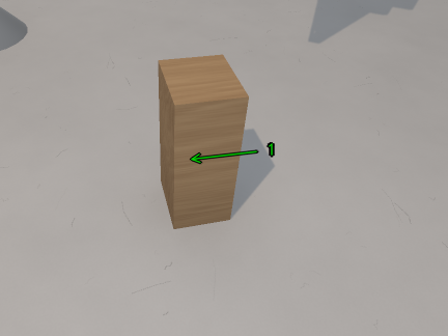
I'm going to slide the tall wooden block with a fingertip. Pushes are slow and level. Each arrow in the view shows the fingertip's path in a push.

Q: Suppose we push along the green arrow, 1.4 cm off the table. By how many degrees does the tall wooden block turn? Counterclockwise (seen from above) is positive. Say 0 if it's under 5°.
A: 36

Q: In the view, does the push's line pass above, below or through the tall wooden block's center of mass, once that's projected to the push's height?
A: Above it

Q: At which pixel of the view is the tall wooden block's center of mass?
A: [197, 146]

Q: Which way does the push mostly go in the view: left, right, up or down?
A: left

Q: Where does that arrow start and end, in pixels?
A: From [256, 151] to [191, 159]
